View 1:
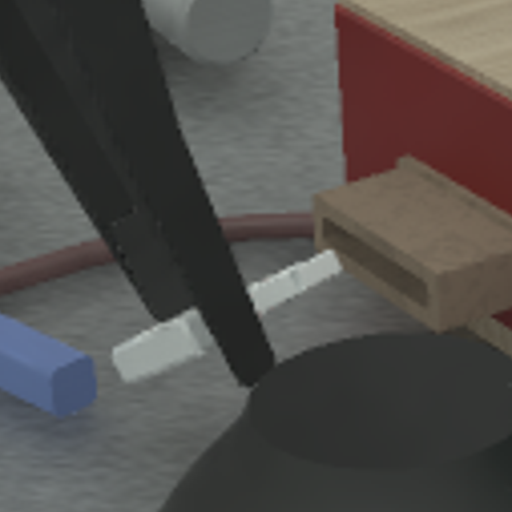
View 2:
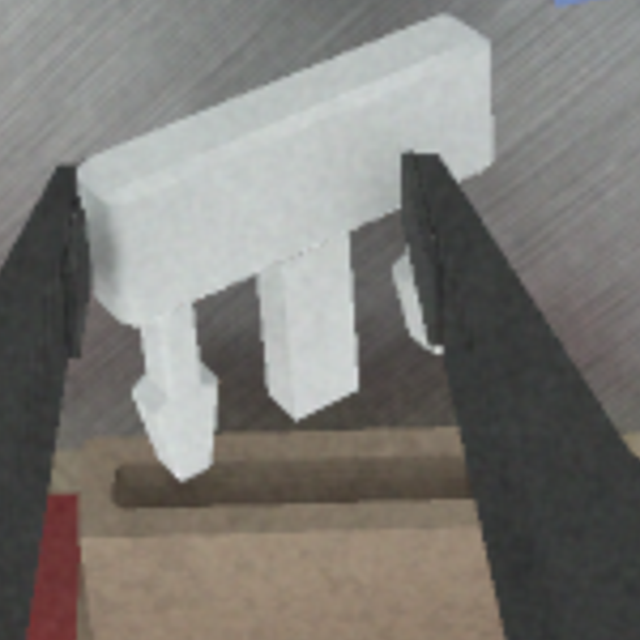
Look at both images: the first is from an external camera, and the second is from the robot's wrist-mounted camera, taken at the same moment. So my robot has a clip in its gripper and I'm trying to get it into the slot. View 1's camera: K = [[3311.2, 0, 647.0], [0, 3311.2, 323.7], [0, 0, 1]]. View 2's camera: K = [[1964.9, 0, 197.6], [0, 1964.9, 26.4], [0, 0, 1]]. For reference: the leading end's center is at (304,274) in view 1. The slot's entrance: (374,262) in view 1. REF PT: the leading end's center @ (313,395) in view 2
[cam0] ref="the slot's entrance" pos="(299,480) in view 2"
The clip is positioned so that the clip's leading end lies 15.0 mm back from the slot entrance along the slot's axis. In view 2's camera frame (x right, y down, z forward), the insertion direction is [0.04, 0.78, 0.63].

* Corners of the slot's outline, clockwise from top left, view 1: (321,214), (427,283), (429,311), (323,241)
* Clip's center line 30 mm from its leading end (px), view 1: (174,342)
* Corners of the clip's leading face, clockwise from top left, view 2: (154,453), (435,317), (464,340), (180,481)
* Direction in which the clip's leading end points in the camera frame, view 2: [0.09, 0.86, 0.50]
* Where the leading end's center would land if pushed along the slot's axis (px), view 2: (314,490)
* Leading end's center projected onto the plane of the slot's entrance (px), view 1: (370,253)
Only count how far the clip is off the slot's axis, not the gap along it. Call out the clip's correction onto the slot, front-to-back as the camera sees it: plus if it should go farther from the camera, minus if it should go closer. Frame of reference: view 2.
+1 mm
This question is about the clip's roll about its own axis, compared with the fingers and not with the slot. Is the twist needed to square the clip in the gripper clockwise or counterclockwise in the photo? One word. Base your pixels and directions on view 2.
clockwise
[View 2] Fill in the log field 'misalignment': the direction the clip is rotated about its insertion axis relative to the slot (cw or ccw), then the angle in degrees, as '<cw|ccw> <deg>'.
ccw 32
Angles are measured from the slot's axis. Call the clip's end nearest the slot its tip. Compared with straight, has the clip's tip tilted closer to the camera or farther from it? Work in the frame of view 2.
Closer to the camera.
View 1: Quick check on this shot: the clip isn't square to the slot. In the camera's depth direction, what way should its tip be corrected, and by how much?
Away from the camera, 2°
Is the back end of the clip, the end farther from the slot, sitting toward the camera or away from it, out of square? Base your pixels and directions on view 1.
Away from it
